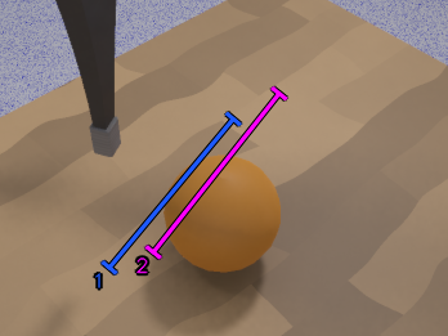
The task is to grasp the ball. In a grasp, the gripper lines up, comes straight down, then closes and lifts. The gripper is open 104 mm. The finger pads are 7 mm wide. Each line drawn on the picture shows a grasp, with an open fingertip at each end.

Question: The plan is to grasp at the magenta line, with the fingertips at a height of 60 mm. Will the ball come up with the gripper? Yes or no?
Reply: No
